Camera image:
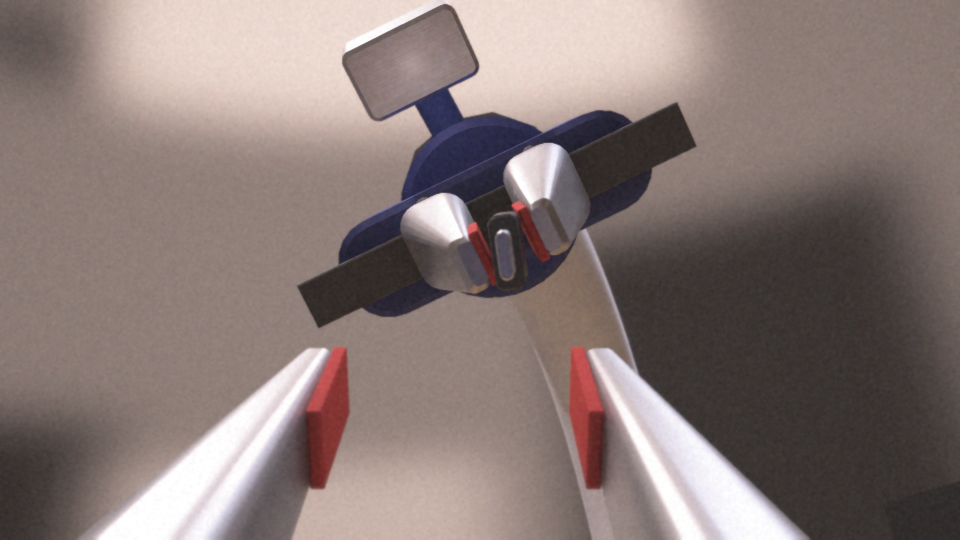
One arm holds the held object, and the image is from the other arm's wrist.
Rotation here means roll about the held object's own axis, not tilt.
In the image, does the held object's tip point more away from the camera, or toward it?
toward
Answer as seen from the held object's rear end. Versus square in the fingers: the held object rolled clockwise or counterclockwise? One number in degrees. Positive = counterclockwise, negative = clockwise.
18
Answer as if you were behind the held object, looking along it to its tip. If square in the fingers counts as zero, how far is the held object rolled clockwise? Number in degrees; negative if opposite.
-18
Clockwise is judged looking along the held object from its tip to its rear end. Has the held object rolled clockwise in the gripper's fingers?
yes
